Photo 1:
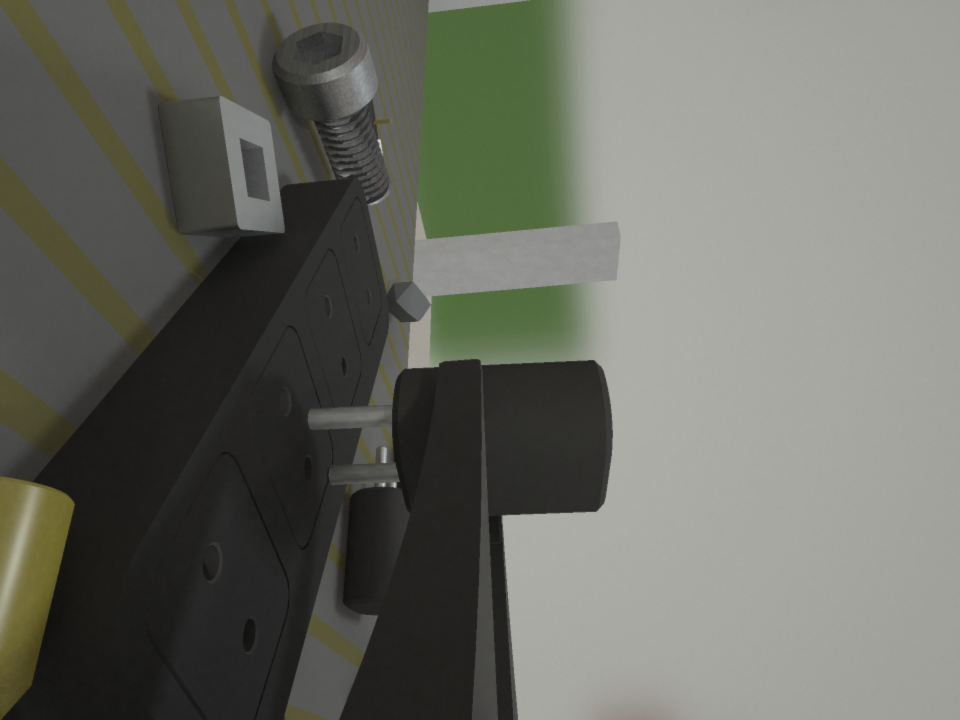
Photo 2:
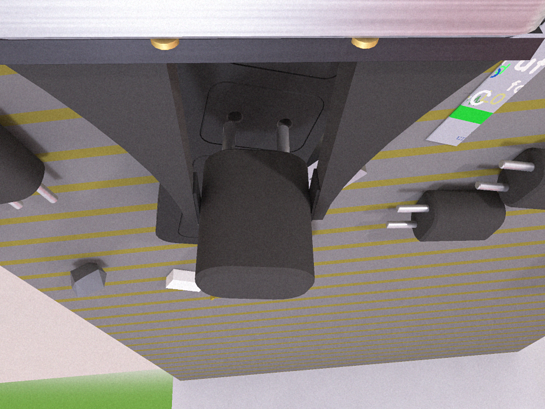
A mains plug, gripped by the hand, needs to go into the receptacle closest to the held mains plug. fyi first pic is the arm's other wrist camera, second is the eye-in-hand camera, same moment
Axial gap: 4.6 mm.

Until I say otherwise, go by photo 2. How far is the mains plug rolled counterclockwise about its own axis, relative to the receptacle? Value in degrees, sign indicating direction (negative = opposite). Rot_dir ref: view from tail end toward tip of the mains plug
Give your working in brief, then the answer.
Across its tip, its midline runs from (223, 124) to (288, 128)
Matched to the receptacle, that would run from (224, 120) to (287, 131)
So it's rolled about 10° counterclockwise
So: 10
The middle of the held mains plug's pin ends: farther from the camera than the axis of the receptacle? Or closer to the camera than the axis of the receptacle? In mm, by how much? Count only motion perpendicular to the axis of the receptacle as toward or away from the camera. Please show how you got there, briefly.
Photo 2: tip at (256, 126), receptacle at (260, 120)
Photo 1: tip at (319, 448), receptacle at (297, 436)
Let g be the gap along the axis, d the offset away from photo 2's camera, and s the offset to the right in photo 2
s ≈ -1.6 mm
In photo 2 it looks 1.9 mm out along the axis: 0.75 g + 0.66 d = 1.9
In photo 1 it looks 2.9 mm across the axis (down is positive): -0.83 d - 0.56 s = 2.9
Solving: g = 4.7 mm, d = -2.4 mm
So: 2.4 mm closer
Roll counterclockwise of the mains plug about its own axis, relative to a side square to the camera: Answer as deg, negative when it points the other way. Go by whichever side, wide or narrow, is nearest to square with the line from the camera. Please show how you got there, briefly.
Across its tip, its midline runs from (223, 124) to (288, 128)
Square to the camera, that would run from (223, 125) to (288, 126)
So it's rolled about 4° clockwise
So: -4
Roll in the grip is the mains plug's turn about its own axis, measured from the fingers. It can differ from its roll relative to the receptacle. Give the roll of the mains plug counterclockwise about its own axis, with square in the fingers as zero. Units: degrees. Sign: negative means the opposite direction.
-3
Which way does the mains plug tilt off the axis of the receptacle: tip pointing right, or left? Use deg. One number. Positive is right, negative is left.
3
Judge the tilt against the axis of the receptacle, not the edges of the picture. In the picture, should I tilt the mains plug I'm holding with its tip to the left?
Yes
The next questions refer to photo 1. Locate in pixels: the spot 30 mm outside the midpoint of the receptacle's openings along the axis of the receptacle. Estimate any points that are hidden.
(435, 426)
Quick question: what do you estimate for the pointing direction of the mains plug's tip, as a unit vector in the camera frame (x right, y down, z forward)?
[-1.00, 0.05, 0.03]
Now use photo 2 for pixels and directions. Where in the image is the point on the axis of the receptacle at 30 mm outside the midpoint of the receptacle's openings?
(265, 189)
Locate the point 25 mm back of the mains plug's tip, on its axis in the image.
(255, 185)
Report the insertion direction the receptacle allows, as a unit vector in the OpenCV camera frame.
[-0.07, -0.86, 0.51]
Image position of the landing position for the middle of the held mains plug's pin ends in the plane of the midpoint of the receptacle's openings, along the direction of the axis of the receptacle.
(255, 116)
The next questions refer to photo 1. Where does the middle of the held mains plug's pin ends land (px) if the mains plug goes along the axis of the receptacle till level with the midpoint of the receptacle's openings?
(298, 450)
